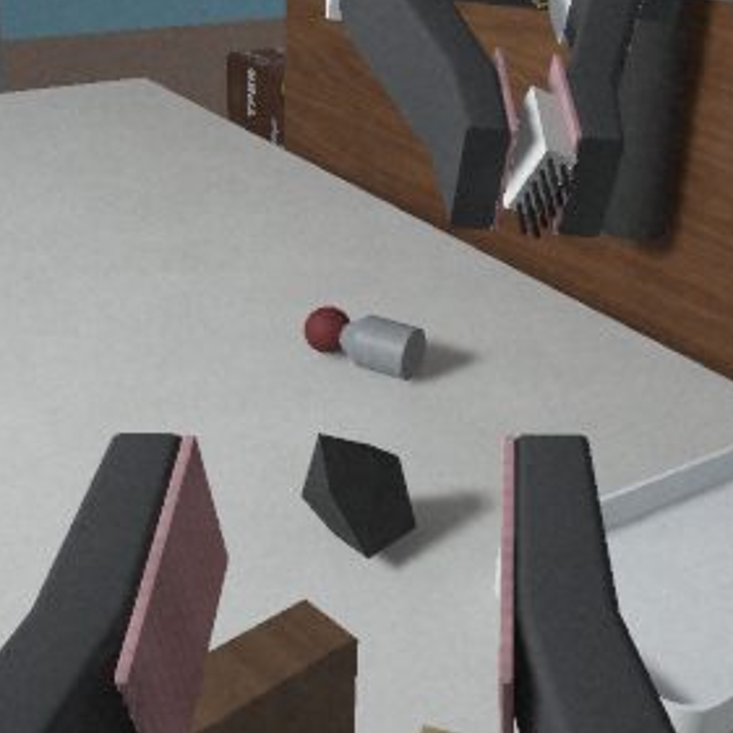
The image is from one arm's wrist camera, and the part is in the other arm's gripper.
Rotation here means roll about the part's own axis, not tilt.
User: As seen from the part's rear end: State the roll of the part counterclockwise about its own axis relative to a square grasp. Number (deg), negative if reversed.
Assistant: 19

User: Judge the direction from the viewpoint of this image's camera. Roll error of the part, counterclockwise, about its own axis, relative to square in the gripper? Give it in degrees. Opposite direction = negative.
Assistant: -19

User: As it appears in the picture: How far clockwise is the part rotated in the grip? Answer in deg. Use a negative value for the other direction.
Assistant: 19
